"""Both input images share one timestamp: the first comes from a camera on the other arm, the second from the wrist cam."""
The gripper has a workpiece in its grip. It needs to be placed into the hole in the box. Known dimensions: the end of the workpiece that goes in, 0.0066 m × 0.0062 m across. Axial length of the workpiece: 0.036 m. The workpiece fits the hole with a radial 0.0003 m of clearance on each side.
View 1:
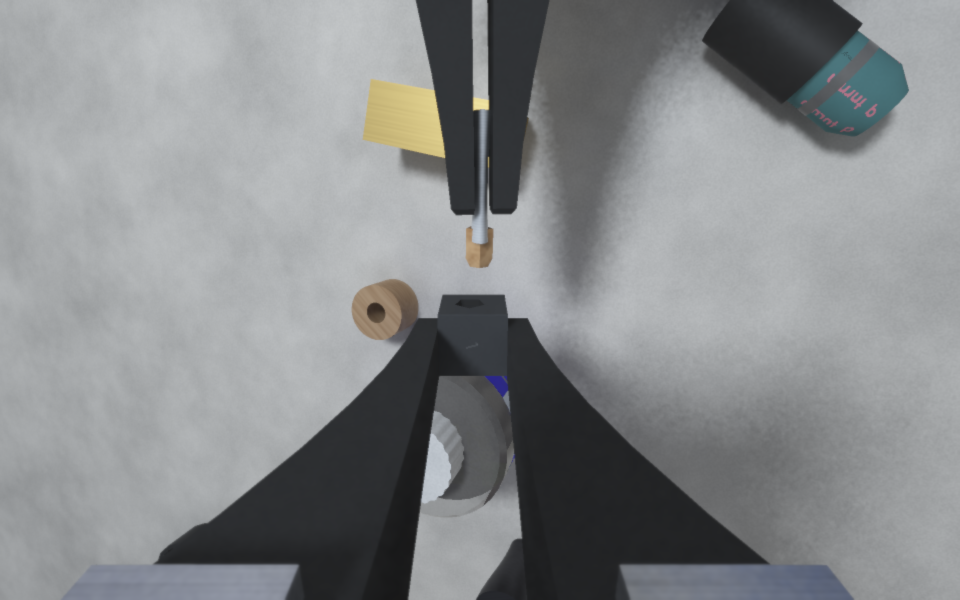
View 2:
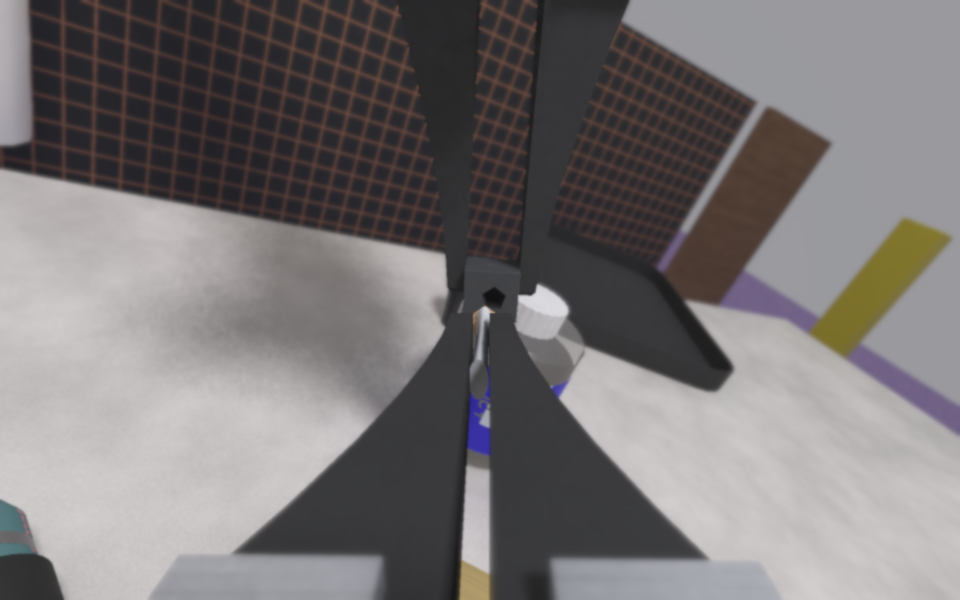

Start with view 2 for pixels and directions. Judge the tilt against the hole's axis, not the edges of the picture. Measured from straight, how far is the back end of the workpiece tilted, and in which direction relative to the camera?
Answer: 2°, away from the camera
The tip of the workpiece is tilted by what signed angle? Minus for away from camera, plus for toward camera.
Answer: +2°
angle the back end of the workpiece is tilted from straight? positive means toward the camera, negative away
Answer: -2°
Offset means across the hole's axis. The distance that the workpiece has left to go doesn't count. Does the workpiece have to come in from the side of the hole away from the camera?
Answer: Yes
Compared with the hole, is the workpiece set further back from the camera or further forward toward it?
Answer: Further back
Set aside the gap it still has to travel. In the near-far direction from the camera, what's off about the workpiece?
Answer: It's too far from the camera.
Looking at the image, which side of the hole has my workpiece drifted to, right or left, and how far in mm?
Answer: Left, 2 mm
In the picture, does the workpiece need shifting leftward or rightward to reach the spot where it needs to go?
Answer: It needs shifting rightward.
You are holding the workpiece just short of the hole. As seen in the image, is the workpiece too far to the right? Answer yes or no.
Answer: No
